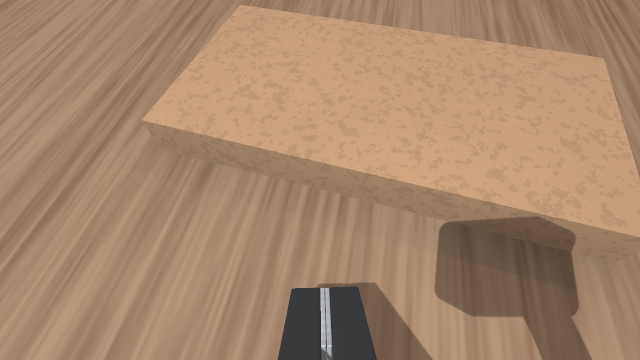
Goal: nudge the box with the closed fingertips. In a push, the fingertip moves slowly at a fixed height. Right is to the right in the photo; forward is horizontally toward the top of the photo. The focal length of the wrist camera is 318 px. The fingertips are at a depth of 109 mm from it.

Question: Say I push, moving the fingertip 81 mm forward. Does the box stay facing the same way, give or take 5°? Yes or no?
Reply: No

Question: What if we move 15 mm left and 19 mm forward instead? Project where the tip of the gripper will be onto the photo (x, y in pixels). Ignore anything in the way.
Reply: (285, 249)

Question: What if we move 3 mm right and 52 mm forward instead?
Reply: (331, 176)

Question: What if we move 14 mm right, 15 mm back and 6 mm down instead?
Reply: (368, 354)
